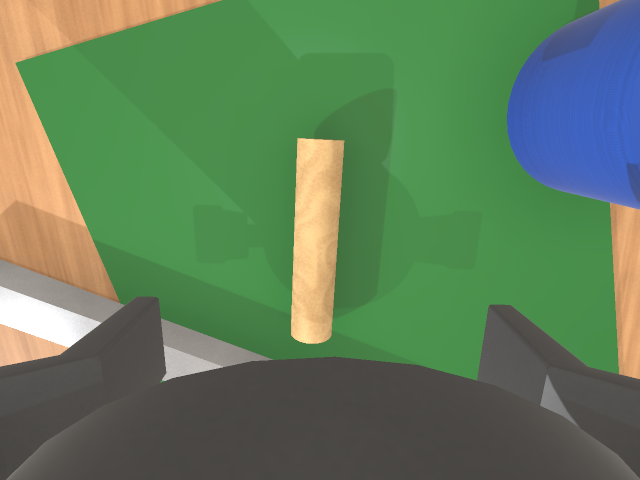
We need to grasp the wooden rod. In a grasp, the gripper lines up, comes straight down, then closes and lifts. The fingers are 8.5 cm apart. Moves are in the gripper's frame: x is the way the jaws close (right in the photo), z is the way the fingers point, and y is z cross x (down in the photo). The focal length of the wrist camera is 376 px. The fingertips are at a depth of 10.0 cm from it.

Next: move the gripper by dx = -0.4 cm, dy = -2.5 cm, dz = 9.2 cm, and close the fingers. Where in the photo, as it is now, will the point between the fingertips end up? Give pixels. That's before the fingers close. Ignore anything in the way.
(315, 194)

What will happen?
It's held firmly, and lifts cleanly.

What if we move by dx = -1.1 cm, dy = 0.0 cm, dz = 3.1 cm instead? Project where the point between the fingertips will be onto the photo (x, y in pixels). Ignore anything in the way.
(290, 293)

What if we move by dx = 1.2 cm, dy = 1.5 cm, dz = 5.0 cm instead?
(350, 308)

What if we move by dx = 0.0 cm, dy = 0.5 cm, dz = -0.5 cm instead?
(321, 368)

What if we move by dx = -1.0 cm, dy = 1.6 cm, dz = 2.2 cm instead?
(290, 349)
